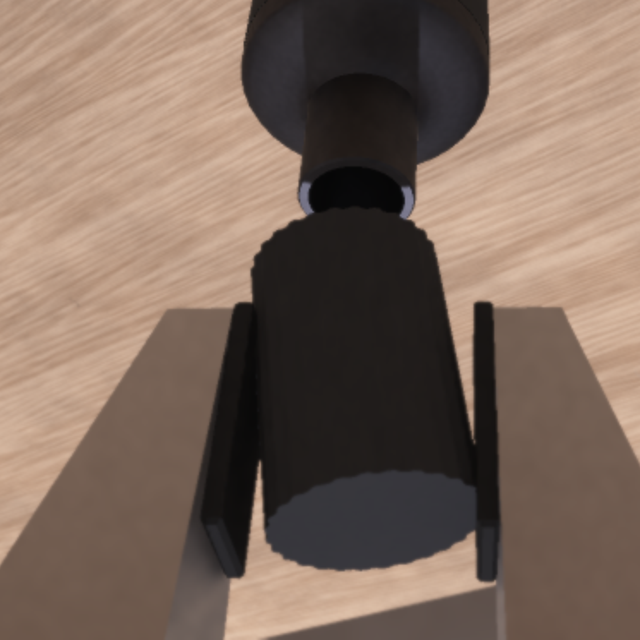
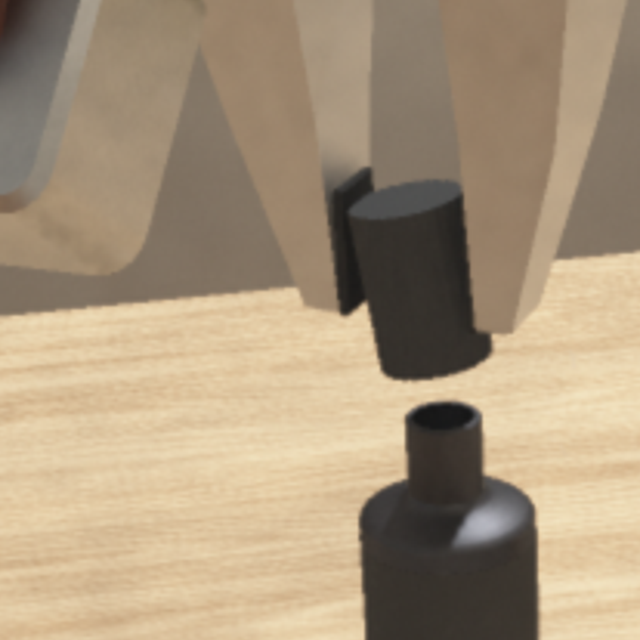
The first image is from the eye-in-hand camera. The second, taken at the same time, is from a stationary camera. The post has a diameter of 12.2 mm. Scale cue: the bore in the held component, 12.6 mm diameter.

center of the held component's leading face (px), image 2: [437, 359]
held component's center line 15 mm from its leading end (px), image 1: [361, 406]
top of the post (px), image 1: [356, 199]
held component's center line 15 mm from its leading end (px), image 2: [418, 266]
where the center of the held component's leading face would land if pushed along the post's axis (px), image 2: [439, 421]
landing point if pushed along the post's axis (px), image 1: [351, 185]
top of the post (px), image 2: [443, 416]
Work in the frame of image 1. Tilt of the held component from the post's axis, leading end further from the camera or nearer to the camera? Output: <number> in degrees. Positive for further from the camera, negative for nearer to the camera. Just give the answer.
+1
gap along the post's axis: 10.6 mm
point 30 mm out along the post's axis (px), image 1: [335, 466]
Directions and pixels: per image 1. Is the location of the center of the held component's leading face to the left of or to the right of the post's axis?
left
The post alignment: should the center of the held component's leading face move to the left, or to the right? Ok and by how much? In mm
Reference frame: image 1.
0.6 mm right
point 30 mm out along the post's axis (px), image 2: [435, 234]
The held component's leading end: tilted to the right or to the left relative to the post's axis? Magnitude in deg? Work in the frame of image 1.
9° left
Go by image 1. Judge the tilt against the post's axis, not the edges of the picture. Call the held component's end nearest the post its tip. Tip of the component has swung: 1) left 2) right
1
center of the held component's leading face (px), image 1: [344, 268]
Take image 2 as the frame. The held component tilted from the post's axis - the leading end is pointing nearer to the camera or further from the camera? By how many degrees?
4° nearer
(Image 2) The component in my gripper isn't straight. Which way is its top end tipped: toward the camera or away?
Away from the camera.
